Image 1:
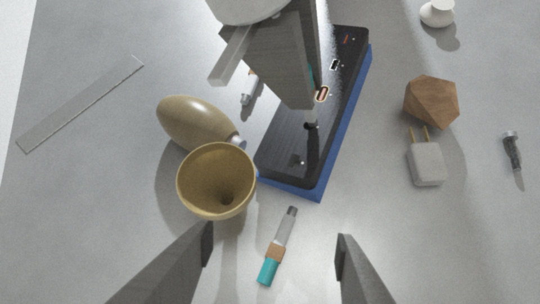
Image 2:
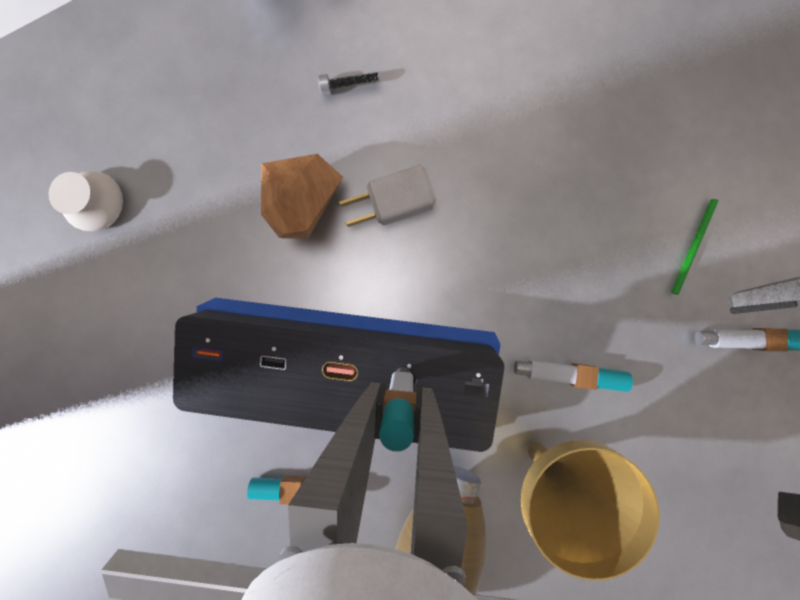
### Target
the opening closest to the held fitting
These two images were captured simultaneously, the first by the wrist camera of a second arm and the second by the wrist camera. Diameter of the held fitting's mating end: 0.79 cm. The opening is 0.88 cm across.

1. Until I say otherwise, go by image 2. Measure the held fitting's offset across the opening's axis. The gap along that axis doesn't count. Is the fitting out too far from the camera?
No
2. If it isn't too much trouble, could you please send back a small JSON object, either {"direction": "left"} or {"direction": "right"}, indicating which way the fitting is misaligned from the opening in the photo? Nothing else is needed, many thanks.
{"direction": "left"}
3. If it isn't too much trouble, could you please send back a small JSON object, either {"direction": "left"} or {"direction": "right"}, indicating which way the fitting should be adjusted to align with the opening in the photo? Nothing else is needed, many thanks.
{"direction": "right"}
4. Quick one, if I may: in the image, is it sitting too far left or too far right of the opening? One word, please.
left
